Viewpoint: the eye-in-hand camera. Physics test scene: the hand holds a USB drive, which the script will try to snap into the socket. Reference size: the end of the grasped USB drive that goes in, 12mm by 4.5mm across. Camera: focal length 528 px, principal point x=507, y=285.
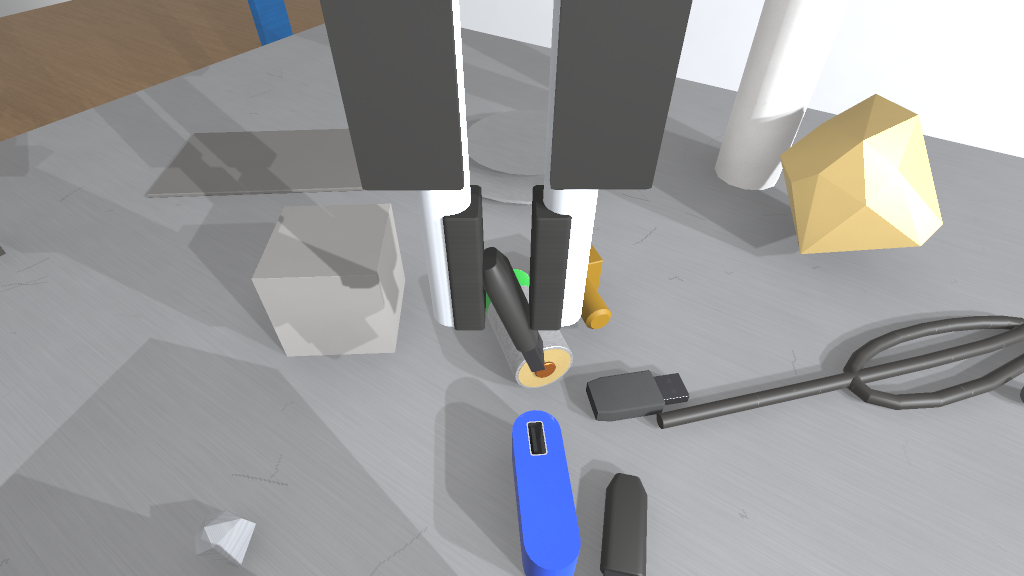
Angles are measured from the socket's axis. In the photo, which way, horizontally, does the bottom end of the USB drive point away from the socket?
Right
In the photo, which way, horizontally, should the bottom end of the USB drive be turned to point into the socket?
Left
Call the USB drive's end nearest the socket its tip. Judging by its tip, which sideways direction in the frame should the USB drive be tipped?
Left
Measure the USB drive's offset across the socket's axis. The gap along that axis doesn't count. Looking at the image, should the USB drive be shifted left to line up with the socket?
No
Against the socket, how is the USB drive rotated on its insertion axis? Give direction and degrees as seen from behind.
Clockwise 5°
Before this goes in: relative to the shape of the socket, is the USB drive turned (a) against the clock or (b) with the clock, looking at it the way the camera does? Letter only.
b
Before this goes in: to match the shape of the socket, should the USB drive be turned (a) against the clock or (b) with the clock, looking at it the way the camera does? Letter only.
a
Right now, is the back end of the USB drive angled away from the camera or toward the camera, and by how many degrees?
Toward the camera, 3 degrees
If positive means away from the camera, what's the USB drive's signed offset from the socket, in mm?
+11.0 mm
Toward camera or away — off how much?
11.0 mm away from the camera.
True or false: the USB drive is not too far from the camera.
False
